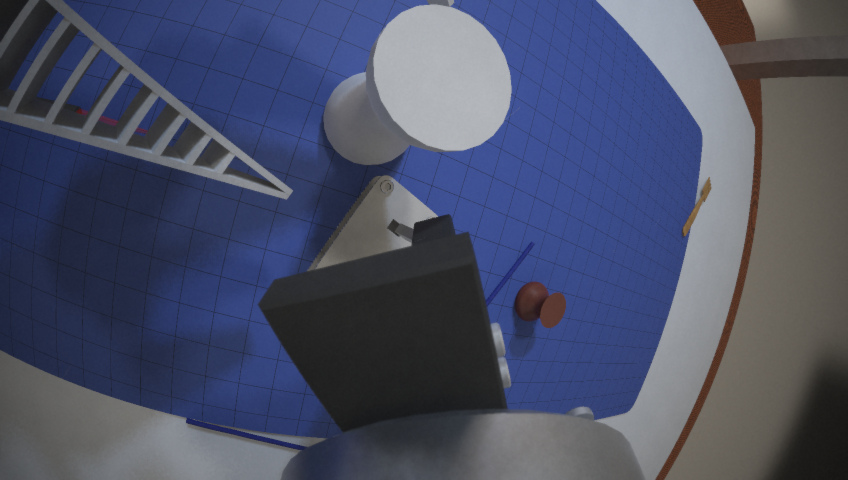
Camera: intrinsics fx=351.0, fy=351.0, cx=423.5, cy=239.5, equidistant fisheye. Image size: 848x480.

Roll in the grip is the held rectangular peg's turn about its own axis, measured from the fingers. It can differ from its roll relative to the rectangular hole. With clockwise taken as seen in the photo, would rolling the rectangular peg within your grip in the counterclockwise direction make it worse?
Yes
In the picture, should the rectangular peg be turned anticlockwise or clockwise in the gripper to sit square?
clockwise
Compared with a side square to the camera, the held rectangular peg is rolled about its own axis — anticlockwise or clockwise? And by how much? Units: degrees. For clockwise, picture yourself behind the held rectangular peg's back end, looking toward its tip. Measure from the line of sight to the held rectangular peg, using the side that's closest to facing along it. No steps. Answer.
Clockwise, 11.7°
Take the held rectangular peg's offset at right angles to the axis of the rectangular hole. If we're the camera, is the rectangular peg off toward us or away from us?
toward us
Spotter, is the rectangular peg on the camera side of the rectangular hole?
Yes
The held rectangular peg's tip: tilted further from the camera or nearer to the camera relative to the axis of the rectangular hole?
Nearer
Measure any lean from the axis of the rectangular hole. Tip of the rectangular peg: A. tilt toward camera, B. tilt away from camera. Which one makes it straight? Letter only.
B
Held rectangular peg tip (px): (402,231)
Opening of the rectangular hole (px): (396,228)
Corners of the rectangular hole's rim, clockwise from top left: (393,218), (405,228), (399,237), (386,228)
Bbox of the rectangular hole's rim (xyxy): [386, 218, 405, 237]
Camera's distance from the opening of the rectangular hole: 17.9 cm
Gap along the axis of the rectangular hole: 12 mm
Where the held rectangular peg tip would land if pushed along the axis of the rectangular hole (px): (393,228)
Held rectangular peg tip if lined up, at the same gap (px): (405,230)
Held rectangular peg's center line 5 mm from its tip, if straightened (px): (406,232)
